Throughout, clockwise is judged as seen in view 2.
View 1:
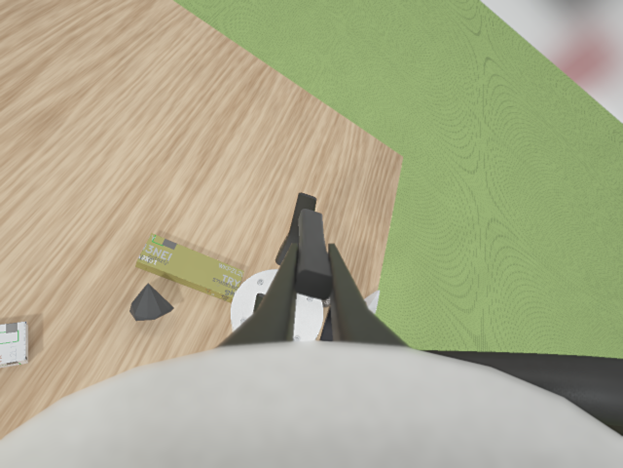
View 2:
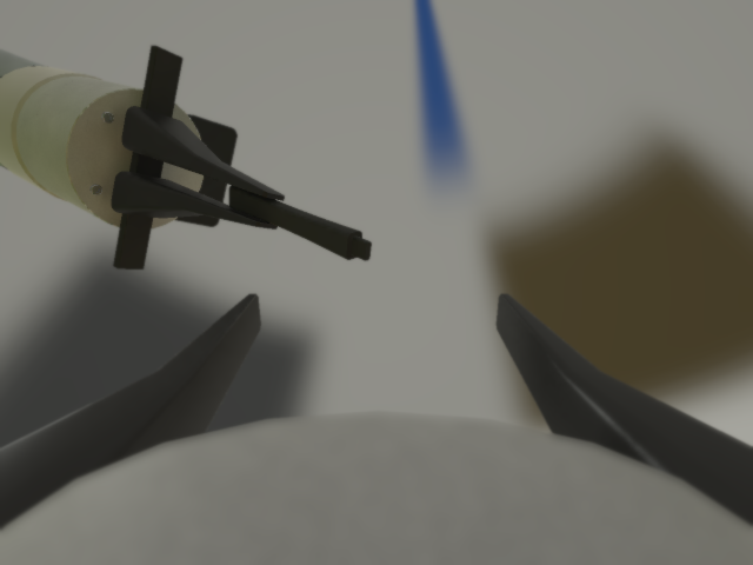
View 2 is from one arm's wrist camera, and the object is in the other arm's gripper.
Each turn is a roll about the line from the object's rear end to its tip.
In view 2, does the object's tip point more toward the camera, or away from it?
toward
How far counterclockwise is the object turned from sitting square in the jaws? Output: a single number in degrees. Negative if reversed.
+17
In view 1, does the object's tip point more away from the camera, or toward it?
away
